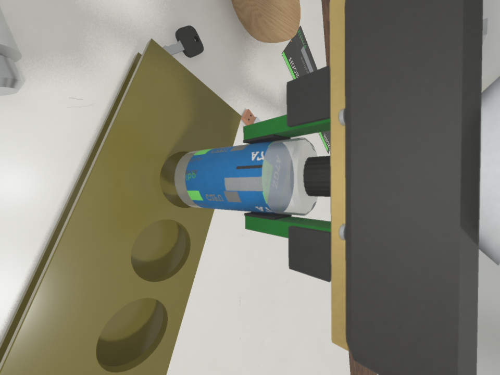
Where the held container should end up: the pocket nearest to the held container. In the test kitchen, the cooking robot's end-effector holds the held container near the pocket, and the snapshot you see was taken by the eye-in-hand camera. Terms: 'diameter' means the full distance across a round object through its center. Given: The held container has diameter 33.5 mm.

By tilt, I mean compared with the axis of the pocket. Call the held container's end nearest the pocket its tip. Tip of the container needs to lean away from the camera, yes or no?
Yes
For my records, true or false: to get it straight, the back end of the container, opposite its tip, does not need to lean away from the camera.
True
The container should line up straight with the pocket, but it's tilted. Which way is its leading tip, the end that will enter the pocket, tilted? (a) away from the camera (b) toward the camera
b
